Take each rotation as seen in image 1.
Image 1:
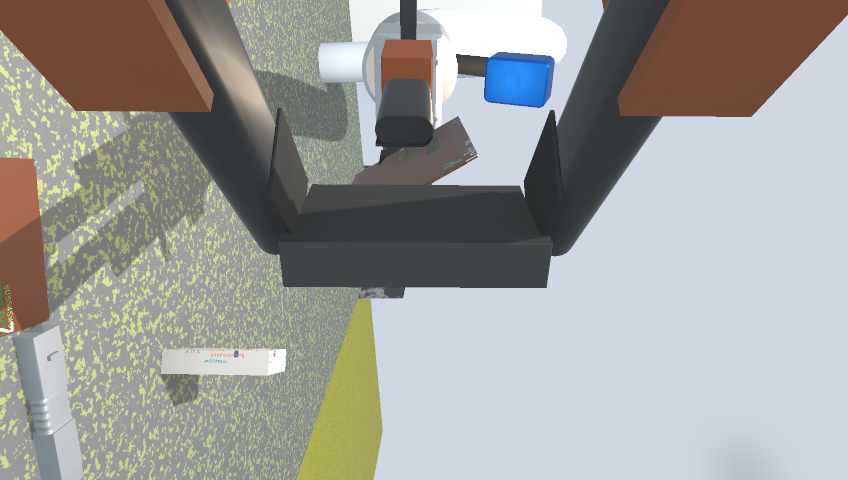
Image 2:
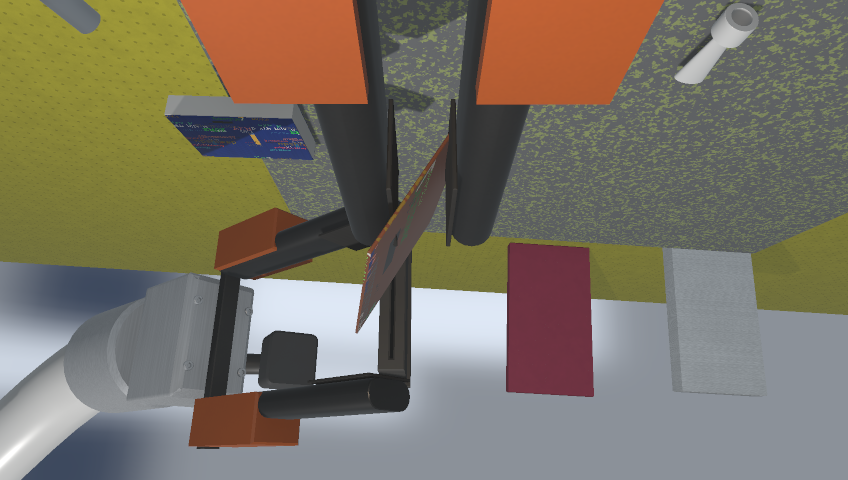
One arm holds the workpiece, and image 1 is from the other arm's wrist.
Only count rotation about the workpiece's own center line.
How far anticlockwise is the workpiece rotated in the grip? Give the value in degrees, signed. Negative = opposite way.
30
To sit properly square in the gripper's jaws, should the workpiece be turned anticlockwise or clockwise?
clockwise
